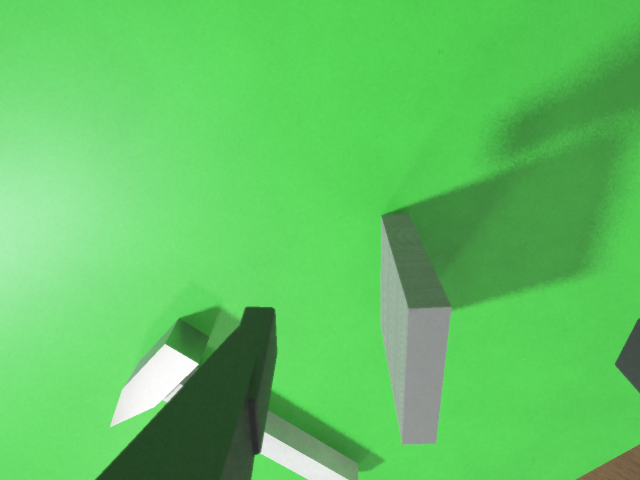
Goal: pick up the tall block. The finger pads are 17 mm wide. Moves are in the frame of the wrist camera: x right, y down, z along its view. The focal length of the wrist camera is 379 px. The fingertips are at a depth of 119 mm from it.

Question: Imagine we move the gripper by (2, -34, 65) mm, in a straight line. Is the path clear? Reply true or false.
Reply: true

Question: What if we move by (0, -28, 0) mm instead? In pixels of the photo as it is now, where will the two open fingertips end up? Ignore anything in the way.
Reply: (276, 241) and (624, 250)

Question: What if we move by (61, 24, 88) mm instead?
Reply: (406, 337) and (607, 343)
